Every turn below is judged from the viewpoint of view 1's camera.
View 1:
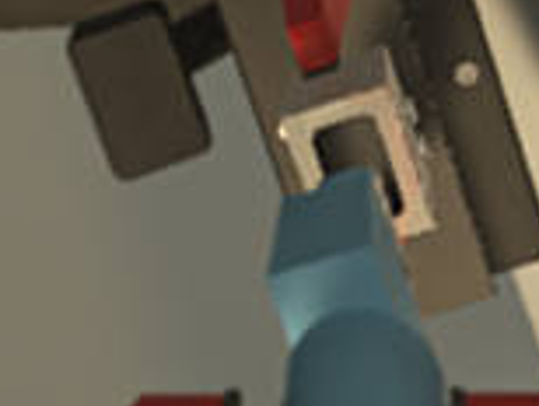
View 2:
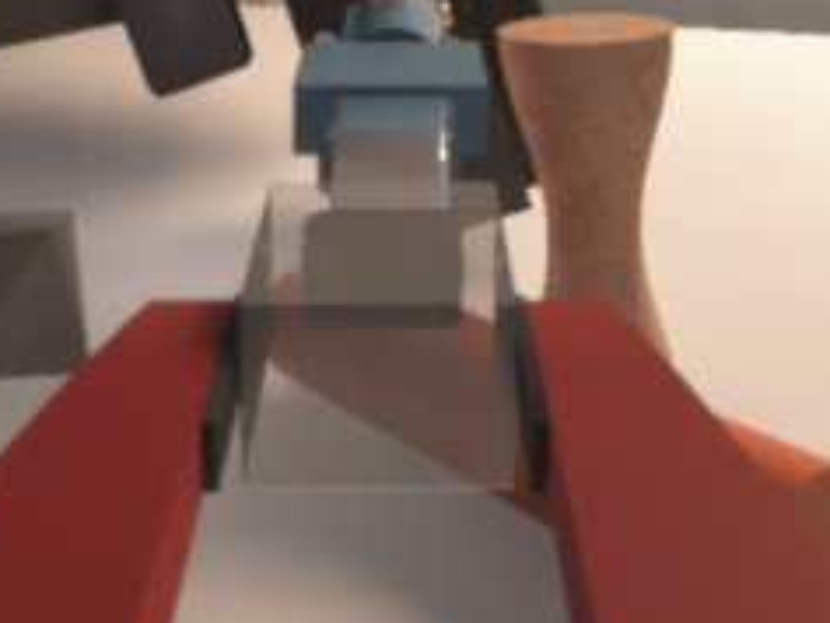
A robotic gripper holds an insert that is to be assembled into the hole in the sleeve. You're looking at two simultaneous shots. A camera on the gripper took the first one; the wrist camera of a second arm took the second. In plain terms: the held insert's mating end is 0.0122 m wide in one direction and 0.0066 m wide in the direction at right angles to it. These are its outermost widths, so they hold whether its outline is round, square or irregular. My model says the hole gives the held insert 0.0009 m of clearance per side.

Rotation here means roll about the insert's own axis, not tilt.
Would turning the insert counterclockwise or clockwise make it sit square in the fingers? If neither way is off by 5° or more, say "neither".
clockwise
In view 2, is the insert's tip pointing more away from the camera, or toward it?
toward
